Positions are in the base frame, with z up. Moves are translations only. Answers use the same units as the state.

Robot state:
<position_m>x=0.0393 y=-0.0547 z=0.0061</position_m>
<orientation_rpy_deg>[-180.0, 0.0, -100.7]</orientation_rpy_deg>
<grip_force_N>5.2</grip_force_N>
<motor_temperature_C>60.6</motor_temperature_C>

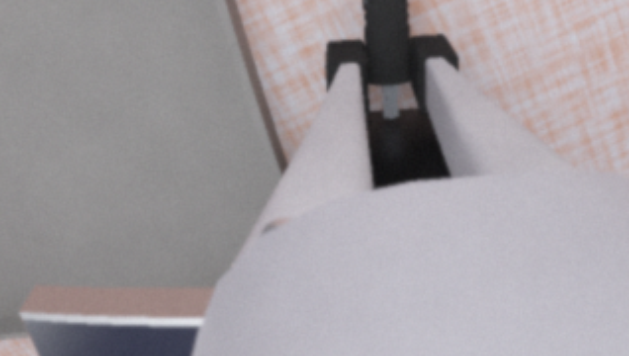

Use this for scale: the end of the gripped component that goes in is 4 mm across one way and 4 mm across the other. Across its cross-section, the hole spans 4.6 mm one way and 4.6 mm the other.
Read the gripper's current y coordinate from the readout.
-0.0547 m
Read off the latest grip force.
5.2 N
